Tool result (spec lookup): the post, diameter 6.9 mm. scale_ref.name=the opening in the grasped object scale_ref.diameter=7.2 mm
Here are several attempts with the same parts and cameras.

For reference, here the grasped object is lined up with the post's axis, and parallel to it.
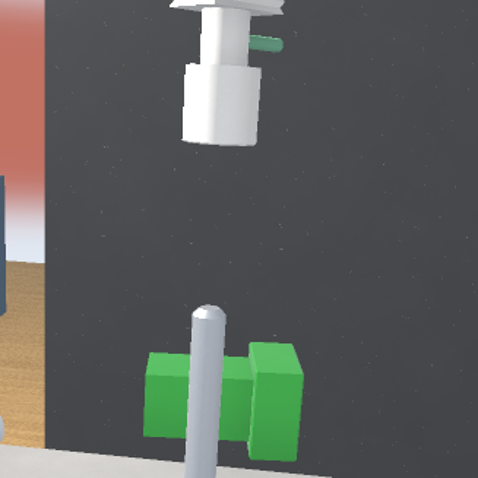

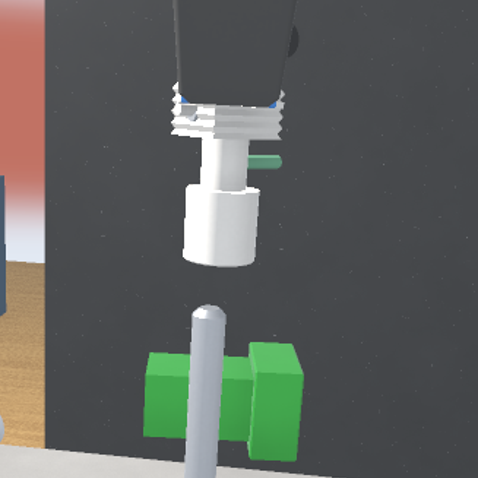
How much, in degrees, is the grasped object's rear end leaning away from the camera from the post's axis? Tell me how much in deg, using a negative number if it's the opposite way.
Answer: 0.0

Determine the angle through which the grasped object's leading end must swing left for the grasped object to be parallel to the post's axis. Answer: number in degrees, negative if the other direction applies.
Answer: 0.0
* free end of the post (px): (209, 307)
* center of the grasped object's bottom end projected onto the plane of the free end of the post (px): (216, 308)
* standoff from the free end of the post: 10.3 mm

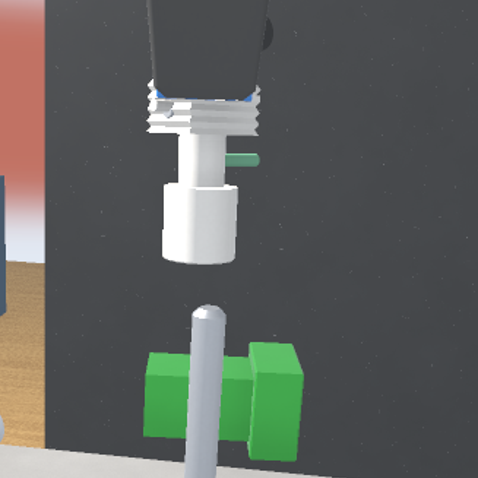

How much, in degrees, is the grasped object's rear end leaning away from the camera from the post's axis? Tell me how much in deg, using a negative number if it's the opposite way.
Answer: 2.1

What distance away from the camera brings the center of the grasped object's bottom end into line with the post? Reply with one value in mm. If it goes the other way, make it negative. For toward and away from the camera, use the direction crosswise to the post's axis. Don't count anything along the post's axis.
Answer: 2.0

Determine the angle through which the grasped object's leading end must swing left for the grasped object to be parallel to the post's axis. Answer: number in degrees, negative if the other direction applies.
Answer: 1.1
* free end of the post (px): (209, 307)
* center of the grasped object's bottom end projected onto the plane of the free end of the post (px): (196, 309)
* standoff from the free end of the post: 10.7 mm

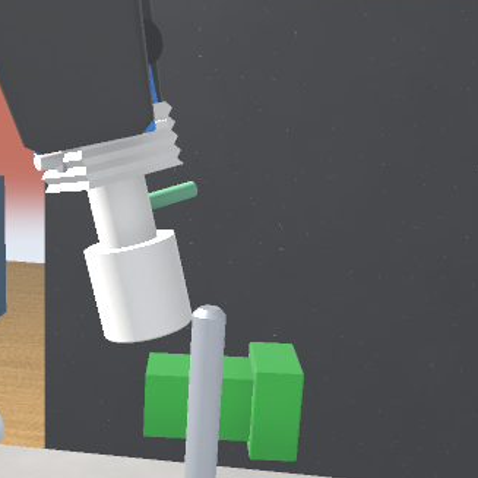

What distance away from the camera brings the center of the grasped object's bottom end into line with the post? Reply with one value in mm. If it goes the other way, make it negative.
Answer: 33.1

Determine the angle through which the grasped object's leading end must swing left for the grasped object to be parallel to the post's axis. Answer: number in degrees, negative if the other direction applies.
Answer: 14.5
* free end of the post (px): (209, 307)
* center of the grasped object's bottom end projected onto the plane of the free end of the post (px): (147, 360)
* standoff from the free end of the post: 5.7 mm

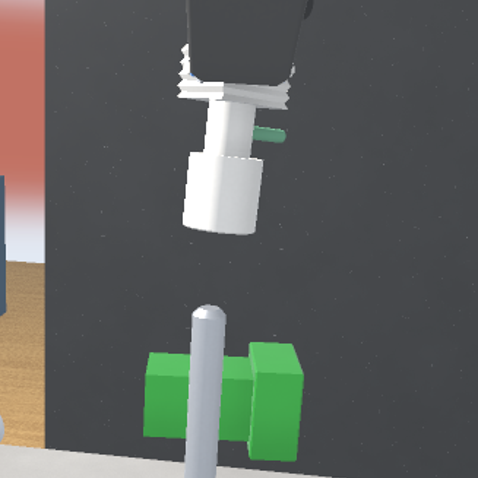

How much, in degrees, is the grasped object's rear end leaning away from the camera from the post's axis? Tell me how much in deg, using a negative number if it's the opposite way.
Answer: 3.3

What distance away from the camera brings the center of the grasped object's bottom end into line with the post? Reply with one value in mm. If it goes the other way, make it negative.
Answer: 1.6

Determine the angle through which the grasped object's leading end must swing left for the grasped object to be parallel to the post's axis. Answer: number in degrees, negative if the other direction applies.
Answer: -3.1
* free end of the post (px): (209, 307)
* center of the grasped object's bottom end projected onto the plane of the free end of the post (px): (213, 310)
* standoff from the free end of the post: 16.7 mm

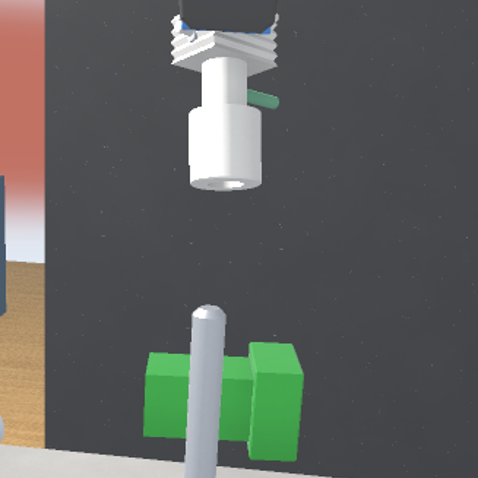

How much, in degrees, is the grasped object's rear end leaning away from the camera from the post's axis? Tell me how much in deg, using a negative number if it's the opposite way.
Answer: 16.9

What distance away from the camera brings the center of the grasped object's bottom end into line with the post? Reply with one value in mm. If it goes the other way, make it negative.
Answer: -2.4

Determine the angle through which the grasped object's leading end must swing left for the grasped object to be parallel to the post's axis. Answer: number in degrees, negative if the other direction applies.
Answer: 3.8
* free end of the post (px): (209, 307)
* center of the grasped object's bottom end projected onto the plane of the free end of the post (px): (218, 305)
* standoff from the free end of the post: 25.0 mm
